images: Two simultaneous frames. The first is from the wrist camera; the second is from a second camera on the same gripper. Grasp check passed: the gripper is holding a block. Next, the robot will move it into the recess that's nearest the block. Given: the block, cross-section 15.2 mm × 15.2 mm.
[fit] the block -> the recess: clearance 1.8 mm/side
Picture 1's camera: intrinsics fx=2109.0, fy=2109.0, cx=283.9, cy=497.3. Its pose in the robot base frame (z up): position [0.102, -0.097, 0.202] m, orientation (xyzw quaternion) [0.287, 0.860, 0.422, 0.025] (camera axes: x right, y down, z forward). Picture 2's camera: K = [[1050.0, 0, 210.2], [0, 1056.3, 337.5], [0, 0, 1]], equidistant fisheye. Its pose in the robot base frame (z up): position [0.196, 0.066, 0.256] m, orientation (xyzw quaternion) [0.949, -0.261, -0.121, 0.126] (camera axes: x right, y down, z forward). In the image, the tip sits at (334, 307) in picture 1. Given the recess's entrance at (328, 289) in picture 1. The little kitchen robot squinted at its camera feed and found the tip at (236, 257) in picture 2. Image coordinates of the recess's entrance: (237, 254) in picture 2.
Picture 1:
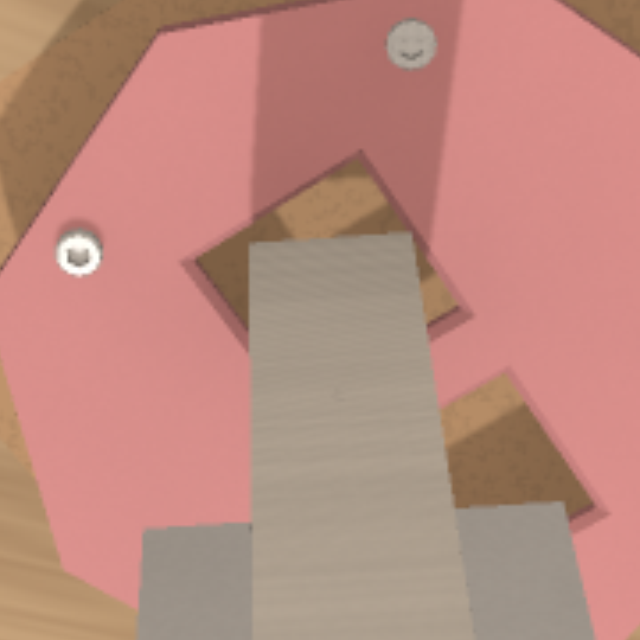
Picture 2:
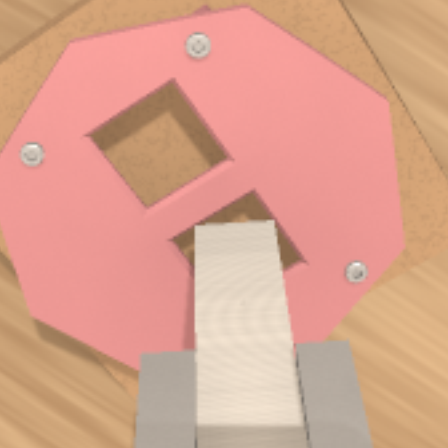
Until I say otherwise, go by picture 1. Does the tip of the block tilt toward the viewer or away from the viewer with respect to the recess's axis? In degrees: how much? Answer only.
Toward, 2.2 deg

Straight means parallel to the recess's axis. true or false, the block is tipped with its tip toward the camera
true

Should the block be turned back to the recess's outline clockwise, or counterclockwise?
counterclockwise

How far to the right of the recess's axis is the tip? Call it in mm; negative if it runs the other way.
0.5
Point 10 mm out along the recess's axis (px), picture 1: (330, 336)
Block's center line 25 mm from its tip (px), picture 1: (345, 446)
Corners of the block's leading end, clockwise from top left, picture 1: (248, 241), (411, 230), (416, 371), (260, 382)
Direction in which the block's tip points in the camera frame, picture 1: [-0.02, -0.55, 0.83]
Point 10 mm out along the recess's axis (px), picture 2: (240, 281)
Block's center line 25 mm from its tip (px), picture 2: (241, 327)
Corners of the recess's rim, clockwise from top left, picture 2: (171, 243), (252, 194), (303, 264), (223, 309)
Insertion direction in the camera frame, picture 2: [-0.04, -0.58, 0.81]
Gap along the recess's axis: 2.5 mm
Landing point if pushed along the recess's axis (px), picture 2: (235, 250)
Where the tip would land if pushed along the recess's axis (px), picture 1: (333, 296)
